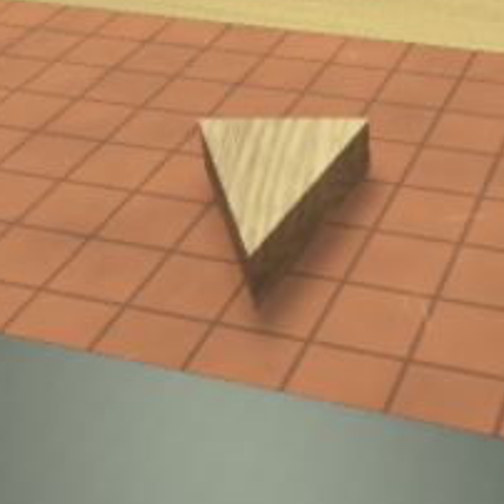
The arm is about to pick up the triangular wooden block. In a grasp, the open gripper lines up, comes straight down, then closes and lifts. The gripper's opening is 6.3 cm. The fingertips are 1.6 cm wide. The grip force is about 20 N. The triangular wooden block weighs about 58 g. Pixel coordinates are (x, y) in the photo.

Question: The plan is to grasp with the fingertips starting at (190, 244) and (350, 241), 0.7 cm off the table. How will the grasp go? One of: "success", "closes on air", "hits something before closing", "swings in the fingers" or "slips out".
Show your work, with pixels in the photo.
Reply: Way in: clear.
The fingers overlap it by 1.8 cm from their tips.
Width at the pads: 3.0 cm
Once gripped, the pads press on it about 20° from head-on.
Weight: about 58 g
Center of mass: (275, 184), 3.4 cm horizontally from the middle of where it's gripped
The pads can hold that.
Answer: success
